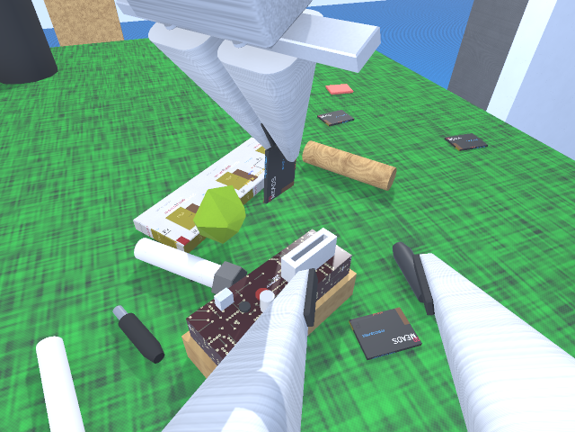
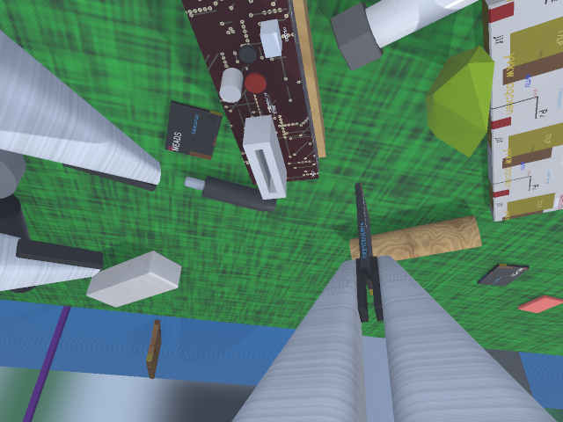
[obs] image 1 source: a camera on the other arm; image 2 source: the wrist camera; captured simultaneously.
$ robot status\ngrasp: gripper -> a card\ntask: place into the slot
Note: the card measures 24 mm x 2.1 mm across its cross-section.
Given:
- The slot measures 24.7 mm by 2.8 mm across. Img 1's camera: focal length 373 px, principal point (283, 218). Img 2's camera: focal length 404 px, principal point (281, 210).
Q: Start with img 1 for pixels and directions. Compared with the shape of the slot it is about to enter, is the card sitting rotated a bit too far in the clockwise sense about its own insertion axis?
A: No
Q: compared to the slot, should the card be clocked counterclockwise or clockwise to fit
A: clockwise
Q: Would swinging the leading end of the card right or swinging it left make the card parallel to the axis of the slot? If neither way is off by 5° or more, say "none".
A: none
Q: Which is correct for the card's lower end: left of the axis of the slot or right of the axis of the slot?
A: left
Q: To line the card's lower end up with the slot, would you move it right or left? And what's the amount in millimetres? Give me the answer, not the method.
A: right, 17.2 mm
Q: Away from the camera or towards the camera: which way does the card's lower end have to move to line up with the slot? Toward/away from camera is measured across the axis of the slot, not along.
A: towards
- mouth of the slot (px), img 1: (310, 246)
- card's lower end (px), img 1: (279, 193)
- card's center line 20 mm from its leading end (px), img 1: (281, 162)
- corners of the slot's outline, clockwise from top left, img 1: (290, 258), (323, 233), (328, 236), (294, 261)
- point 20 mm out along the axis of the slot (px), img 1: (312, 216)
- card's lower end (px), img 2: (362, 201)
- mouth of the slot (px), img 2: (266, 173)
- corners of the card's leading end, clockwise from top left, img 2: (354, 183), (360, 182), (369, 217), (364, 218)
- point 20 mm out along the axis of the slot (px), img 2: (263, 217)
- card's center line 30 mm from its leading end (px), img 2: (368, 276)
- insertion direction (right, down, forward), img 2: [0.03, -0.81, 0.58]
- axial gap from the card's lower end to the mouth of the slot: 8.5 mm
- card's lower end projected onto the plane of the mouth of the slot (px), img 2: (360, 183)
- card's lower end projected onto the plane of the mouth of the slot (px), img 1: (279, 205)
